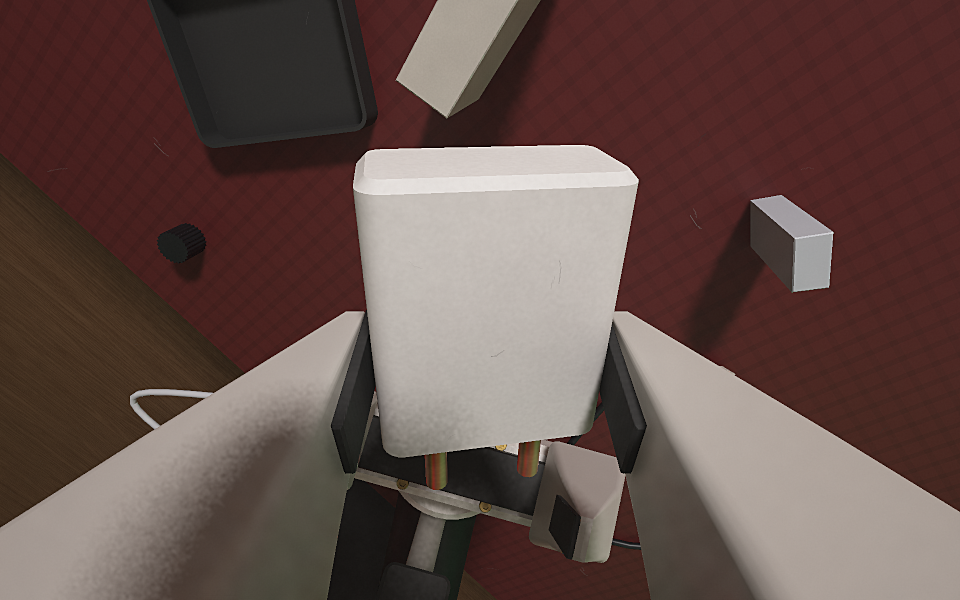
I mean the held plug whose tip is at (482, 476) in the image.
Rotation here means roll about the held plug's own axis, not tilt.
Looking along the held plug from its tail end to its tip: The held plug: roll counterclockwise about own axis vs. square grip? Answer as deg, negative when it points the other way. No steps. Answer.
+10
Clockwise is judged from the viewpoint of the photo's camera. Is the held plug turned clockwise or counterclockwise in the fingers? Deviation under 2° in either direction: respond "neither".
Counterclockwise
